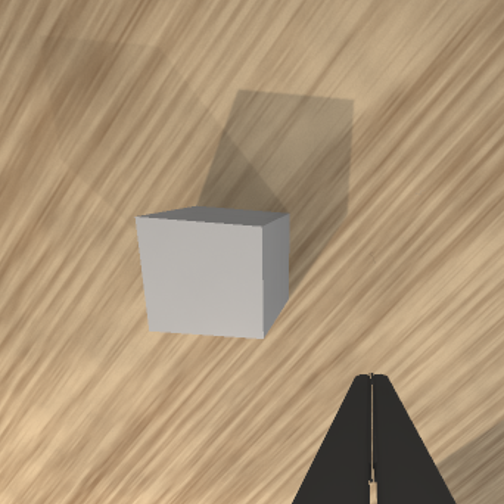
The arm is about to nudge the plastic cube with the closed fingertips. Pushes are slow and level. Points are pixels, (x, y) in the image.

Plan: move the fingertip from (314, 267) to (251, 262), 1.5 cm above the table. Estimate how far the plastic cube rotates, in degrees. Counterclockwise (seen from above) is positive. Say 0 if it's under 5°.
0
